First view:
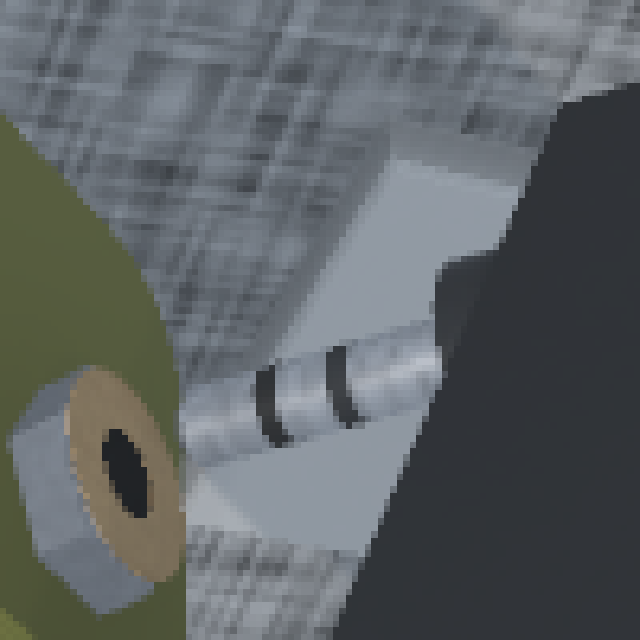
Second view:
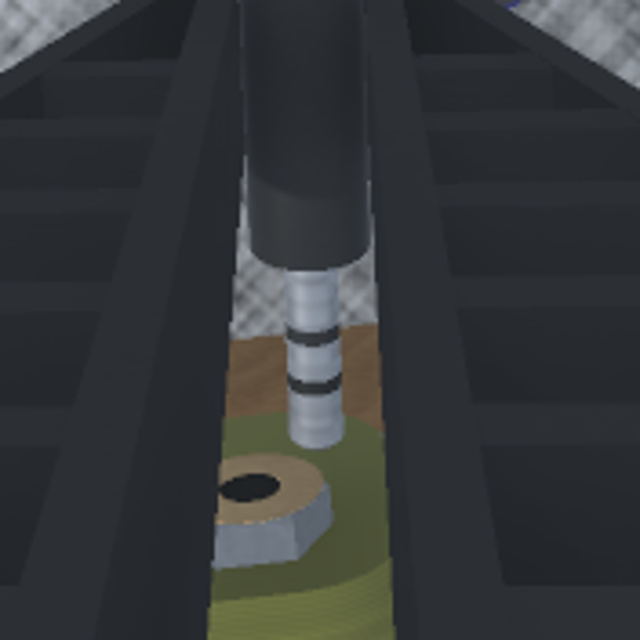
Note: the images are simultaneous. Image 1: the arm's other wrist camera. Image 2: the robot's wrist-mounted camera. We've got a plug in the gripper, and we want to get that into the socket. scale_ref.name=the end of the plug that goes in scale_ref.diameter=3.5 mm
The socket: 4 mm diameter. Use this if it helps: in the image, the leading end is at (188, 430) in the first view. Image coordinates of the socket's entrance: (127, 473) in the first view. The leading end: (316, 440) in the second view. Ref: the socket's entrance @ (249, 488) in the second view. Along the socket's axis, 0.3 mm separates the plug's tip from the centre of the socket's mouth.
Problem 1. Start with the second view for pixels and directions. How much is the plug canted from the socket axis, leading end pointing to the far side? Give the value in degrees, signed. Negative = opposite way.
+7.9
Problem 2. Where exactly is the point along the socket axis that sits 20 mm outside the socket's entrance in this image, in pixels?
(213, 178)
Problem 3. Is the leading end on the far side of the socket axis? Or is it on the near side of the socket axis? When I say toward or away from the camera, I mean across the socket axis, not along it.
Far side
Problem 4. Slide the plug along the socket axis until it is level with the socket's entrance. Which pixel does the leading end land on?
(317, 445)
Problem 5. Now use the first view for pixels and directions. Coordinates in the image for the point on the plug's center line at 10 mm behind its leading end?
(389, 373)
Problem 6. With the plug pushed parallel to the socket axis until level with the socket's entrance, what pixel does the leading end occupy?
(182, 433)
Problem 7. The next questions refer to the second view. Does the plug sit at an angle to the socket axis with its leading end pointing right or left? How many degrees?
3.9 degrees left
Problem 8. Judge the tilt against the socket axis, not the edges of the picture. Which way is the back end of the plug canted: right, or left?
It's canted right.
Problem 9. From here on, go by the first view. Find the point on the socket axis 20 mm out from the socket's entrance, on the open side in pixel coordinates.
(534, 281)
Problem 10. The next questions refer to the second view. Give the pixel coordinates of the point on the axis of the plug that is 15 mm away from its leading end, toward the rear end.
(309, 228)
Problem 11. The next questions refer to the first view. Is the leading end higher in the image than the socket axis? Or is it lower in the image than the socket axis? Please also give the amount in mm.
0.5 mm higher
